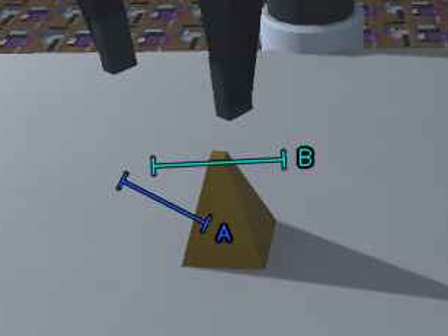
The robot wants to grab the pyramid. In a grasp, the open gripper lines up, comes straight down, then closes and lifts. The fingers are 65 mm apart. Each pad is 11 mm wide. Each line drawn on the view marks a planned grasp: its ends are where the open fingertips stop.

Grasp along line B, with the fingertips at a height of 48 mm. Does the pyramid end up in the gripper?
Yes
